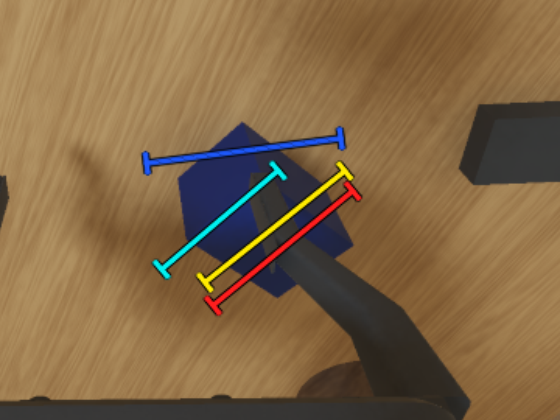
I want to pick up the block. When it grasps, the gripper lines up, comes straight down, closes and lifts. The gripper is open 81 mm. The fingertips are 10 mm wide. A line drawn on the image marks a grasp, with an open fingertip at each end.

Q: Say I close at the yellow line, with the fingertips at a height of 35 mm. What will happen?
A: It's held firmly, and lifts cleanly.
